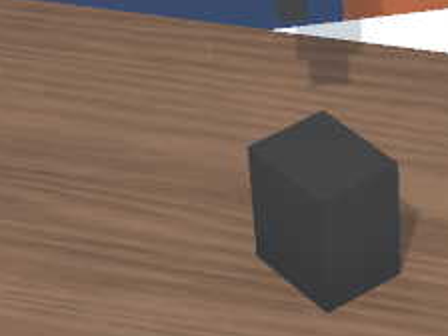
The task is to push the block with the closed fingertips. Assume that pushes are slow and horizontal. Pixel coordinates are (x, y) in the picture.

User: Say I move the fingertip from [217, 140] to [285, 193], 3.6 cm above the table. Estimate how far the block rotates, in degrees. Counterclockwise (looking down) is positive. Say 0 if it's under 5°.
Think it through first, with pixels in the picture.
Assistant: In the picture, it goes mostly right.
The center of mass is at [325, 211]. Projected to the push's height, it's at [324, 197].
The push's line passes below the center of mass.
Pushing right, below the center of mass, turns it counterclockwise.
Answer: 19
